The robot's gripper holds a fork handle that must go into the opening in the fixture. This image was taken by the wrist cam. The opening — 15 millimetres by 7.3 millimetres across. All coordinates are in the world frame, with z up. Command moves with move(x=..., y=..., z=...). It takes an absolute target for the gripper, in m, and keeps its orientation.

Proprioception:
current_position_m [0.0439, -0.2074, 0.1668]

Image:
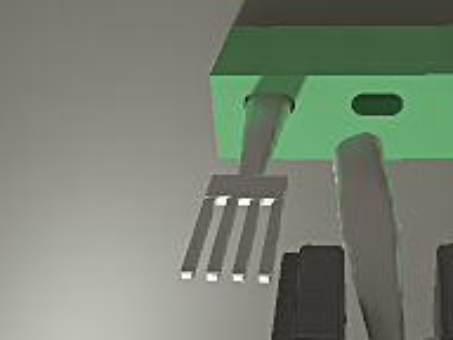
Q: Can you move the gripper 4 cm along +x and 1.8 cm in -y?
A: move(x=0.0839, y=-0.2254, z=0.1668)
